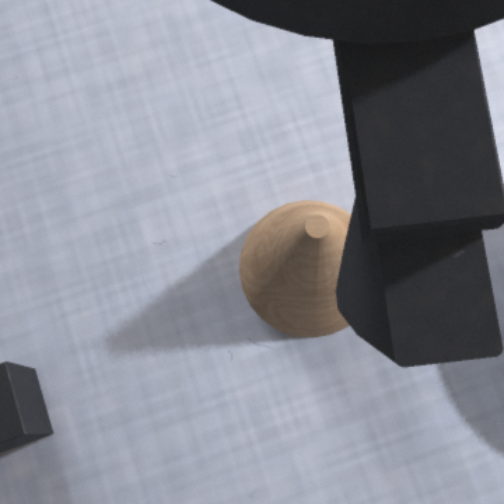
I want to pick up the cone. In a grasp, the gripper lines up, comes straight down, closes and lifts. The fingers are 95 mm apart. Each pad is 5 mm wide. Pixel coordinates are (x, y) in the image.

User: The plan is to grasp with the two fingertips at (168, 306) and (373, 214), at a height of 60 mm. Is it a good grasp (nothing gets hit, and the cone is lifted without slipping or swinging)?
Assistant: Yes.
